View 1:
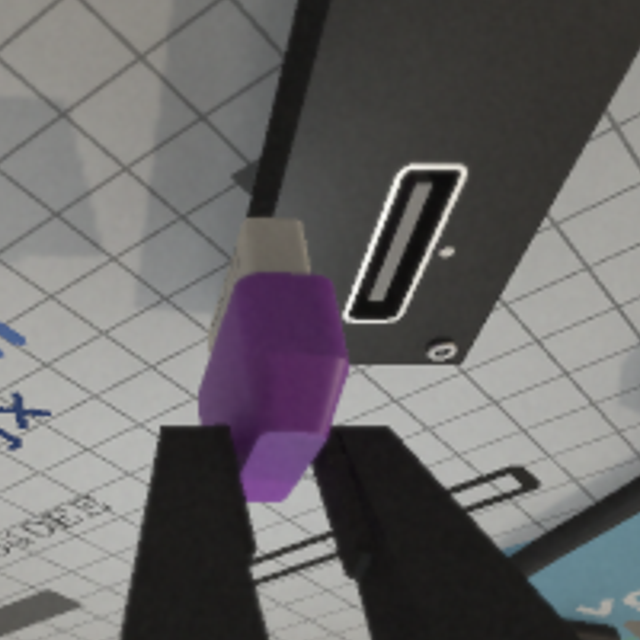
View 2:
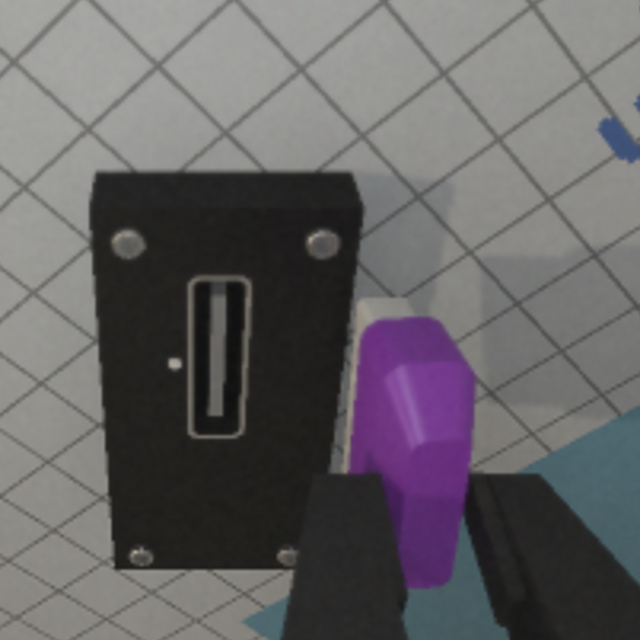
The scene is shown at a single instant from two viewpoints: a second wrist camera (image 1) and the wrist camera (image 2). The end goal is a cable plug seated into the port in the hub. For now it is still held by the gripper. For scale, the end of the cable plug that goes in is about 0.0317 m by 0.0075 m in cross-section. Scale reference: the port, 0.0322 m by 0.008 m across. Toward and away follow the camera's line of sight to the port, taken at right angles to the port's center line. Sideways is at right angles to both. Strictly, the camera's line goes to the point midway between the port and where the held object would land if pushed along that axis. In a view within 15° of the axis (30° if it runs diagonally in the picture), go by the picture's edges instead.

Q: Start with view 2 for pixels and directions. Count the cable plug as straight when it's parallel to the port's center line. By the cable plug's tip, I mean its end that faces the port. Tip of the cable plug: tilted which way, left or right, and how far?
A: 5° to the left
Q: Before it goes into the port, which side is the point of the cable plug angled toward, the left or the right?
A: It's angled toward the left.
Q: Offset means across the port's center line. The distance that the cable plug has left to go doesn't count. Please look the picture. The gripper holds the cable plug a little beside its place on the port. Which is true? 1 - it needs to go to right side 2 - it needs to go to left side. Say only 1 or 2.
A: 2
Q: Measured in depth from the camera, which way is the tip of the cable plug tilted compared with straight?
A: Away from the camera
